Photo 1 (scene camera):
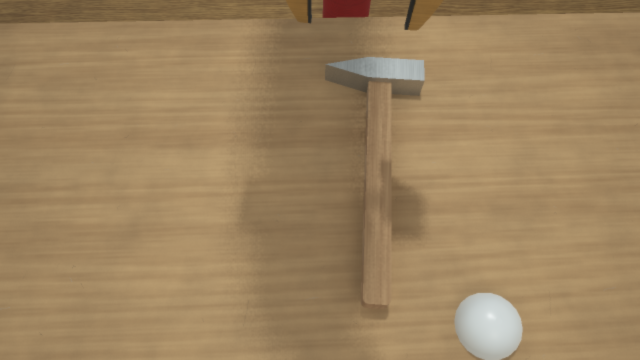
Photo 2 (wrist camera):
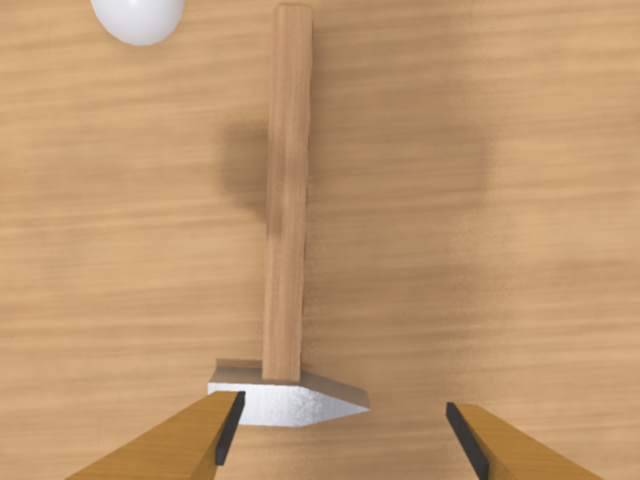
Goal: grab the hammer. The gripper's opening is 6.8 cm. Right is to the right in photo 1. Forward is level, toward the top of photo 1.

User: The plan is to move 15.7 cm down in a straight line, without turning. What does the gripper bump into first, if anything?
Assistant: The hammer
